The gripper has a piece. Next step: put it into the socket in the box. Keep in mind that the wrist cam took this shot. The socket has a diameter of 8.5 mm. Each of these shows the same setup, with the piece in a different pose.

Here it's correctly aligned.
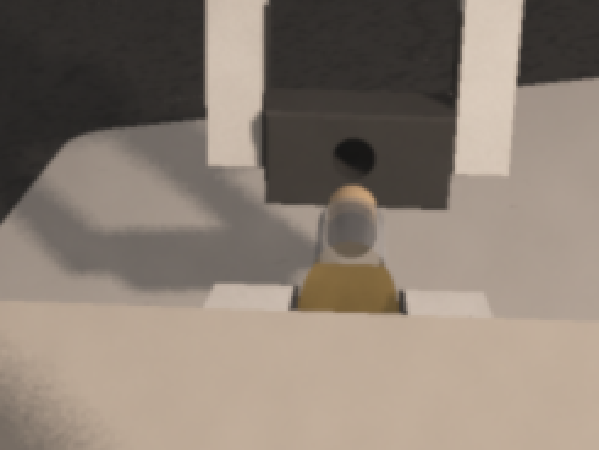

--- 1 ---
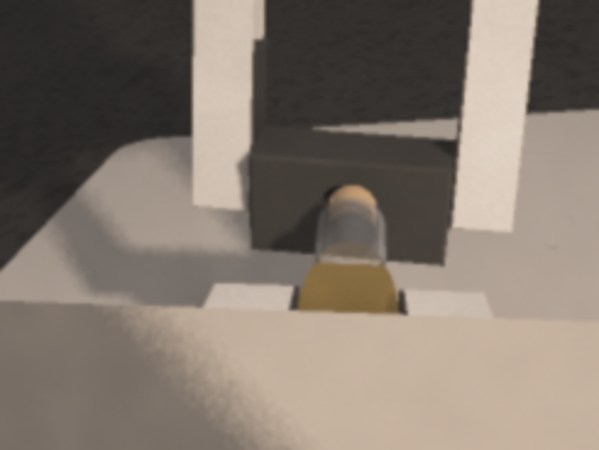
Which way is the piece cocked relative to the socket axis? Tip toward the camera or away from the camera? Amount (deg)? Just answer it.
Away, 2 degrees
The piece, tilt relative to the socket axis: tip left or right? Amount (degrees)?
Left, 6 degrees
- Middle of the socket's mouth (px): (342, 207)
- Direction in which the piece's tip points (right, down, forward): [0.02, -0.49, 0.87]

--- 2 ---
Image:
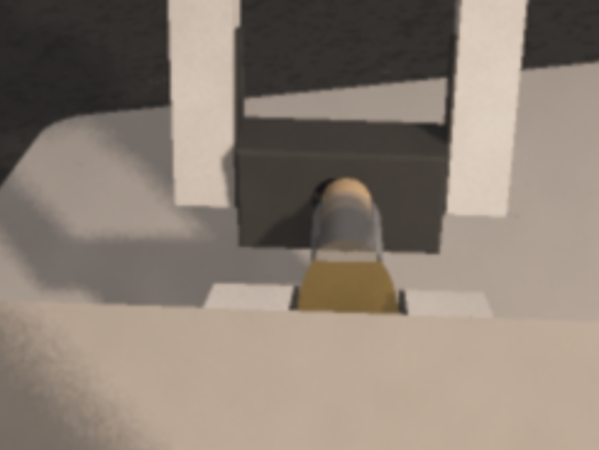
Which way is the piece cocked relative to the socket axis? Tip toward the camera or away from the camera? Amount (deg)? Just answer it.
Away, 1 degree
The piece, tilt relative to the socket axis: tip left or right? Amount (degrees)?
Left, 1 degree
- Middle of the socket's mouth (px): (335, 200)
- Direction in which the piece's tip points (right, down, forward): [0.00, -0.52, 0.85]

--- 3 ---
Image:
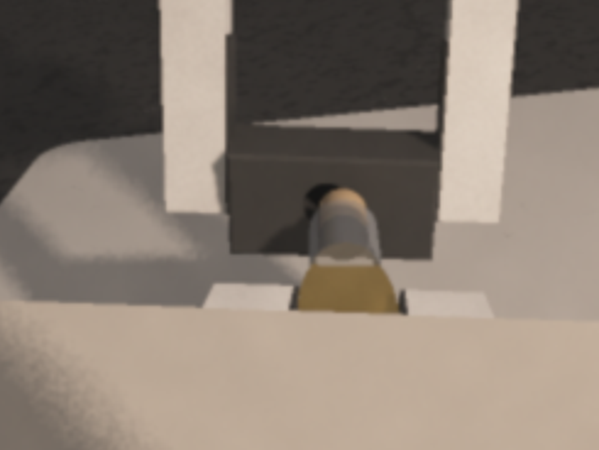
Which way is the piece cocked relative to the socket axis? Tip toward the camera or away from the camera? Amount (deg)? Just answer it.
Away, 2 degrees
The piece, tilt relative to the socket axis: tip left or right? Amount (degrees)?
Left, 2 degrees
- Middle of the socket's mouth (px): (326, 205)
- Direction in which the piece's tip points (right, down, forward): [-0.02, -0.47, 0.88]

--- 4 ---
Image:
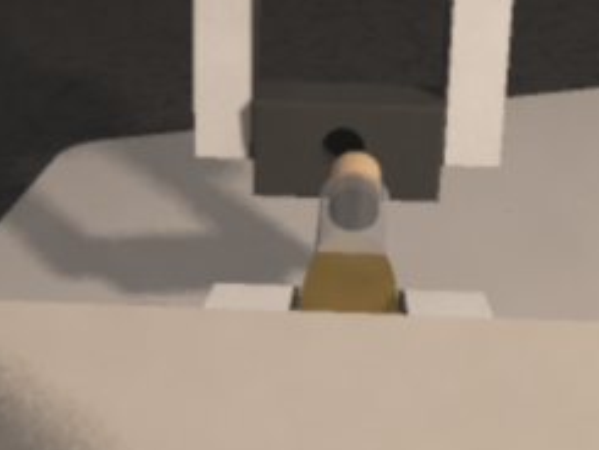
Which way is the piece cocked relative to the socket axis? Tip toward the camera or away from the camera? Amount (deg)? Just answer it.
Toward, 12 degrees
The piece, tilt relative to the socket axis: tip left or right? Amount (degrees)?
0 degrees
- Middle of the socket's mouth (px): (342, 149)
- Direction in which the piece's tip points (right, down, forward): [0.04, -0.63, 0.77]

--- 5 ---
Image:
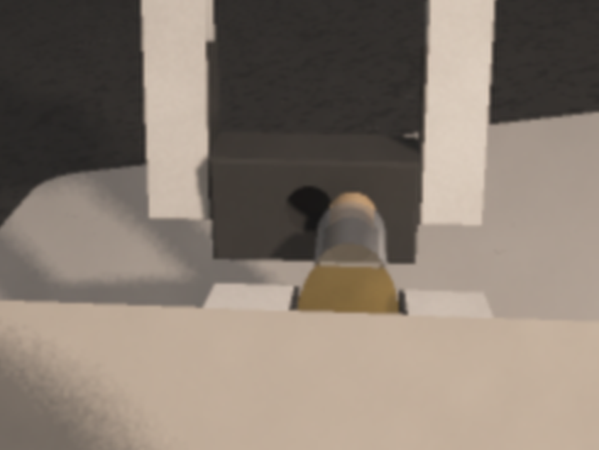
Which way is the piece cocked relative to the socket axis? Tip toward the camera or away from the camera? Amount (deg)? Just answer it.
0 degrees
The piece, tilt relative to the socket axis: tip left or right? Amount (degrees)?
0 degrees
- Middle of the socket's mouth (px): (309, 208)
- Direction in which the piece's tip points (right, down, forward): [0.02, -0.46, 0.89]

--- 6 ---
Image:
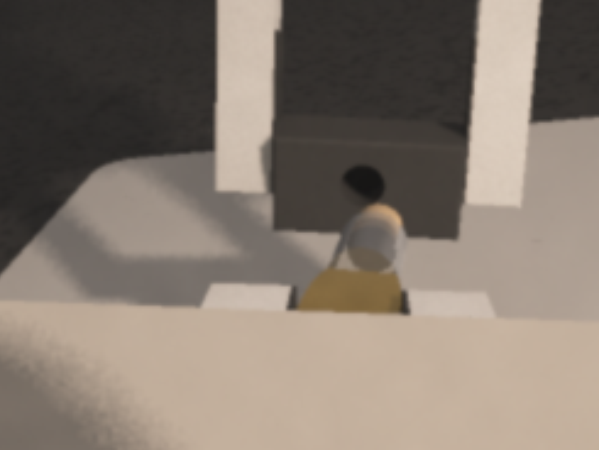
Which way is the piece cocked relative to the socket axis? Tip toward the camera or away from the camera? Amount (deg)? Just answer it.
Away, 3 degrees
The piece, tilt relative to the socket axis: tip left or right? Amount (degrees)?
Right, 4 degrees
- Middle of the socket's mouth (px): (362, 186)
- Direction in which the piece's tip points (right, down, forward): [0.14, -0.40, 0.90]

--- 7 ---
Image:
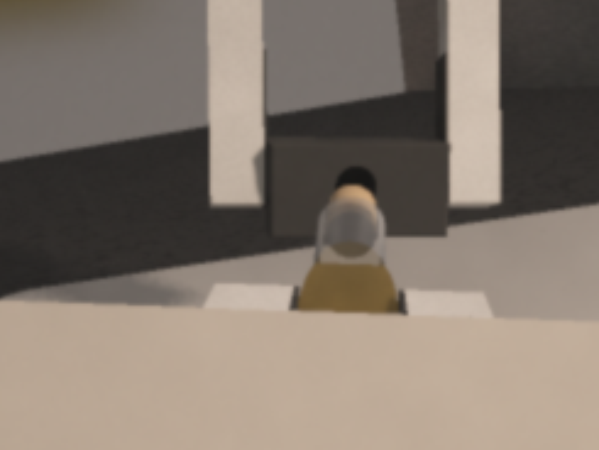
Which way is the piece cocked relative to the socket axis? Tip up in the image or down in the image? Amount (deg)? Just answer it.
Up, 15 degrees
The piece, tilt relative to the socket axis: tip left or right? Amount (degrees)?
Right, 8 degrees
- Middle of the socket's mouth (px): (356, 187)
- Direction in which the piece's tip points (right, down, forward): [0.02, -0.49, 0.87]
